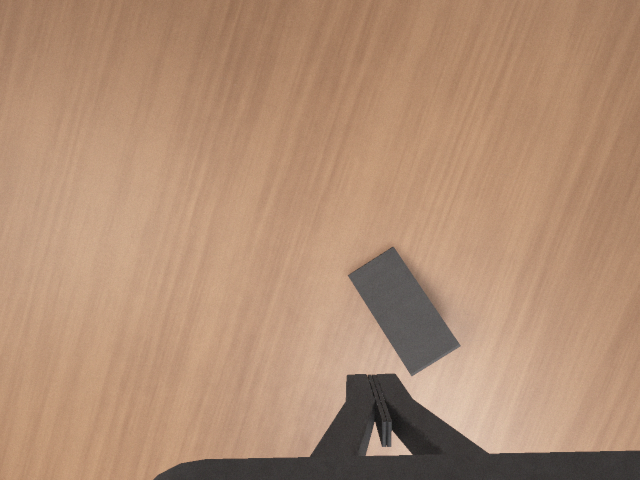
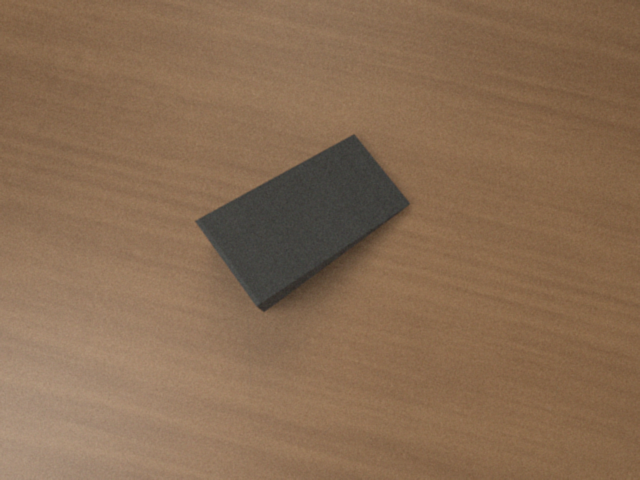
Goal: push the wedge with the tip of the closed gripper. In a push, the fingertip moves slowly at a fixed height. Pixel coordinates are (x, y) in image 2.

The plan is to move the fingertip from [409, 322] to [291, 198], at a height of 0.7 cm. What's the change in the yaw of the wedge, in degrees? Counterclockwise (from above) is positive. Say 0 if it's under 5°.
50
